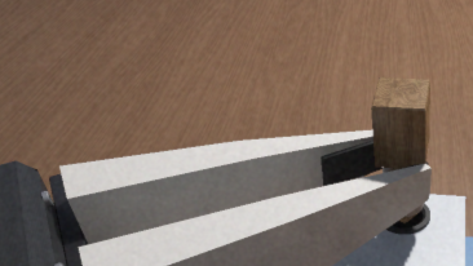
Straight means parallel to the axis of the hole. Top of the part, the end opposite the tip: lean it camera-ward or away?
Away

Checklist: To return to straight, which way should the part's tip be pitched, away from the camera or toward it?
The tip should be pitched 5° toward the camera.

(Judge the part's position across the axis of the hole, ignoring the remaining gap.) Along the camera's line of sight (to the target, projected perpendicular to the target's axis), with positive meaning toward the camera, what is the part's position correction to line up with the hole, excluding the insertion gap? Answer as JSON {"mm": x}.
{"mm": -6}

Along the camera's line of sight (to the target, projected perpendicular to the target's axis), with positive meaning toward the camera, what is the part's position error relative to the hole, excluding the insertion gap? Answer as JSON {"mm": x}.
{"mm": 6}

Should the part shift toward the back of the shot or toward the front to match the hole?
Toward the back

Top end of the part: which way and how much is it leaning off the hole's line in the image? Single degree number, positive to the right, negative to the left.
-2°
